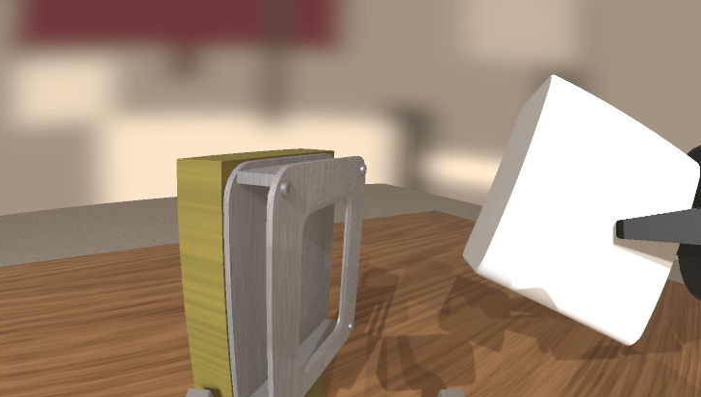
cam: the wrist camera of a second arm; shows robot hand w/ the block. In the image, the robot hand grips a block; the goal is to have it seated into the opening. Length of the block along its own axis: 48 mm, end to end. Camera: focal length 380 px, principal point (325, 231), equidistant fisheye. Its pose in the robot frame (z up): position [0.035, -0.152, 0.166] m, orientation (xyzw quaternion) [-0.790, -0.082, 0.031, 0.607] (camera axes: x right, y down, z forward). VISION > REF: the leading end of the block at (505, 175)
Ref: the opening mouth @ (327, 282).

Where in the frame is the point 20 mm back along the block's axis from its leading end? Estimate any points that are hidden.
(568, 206)
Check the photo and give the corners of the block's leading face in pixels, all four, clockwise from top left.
(554, 70), (477, 272), (461, 254), (520, 109)
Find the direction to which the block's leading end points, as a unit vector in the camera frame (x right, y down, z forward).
[-0.89, -0.41, 0.21]
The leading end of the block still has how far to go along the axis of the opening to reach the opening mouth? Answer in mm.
51.9 mm
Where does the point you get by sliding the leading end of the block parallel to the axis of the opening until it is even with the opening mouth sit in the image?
(324, 155)
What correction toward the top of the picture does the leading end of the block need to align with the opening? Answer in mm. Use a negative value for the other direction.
-39.7
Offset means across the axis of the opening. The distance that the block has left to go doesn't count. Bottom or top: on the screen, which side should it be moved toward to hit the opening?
bottom
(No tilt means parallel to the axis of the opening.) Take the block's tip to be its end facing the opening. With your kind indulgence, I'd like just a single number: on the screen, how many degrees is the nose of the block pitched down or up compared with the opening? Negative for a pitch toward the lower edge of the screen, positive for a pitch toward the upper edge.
+15.6°
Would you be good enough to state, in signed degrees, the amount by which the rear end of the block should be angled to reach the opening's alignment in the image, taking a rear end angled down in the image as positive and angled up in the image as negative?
-15.6°
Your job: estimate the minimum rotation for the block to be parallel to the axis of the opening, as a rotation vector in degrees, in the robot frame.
[-4, -17, -4]
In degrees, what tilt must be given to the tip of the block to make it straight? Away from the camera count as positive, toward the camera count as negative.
+8.3°
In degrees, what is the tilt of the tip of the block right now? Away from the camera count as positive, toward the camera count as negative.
-8.3°
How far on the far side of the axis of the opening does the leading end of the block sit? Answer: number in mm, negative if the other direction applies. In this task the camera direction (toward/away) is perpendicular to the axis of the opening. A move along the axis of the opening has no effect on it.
-18.8
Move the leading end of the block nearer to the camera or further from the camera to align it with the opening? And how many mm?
18.8 mm further
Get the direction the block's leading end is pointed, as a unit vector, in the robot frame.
[-0.94, 0.16, 0.30]
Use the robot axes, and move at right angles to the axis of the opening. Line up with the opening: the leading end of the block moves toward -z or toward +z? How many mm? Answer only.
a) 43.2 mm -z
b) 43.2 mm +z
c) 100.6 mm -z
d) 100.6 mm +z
a
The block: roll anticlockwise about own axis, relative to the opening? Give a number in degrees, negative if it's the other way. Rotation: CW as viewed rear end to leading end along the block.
-12.1
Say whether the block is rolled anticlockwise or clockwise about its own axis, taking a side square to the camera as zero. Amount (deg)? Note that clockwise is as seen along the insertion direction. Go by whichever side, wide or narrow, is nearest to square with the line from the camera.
10.2° clockwise
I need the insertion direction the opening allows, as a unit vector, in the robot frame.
[-0.97, 0.23, 0.00]
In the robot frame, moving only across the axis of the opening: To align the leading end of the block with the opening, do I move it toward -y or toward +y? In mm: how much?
7.7 mm +y
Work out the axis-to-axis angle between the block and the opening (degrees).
17.7
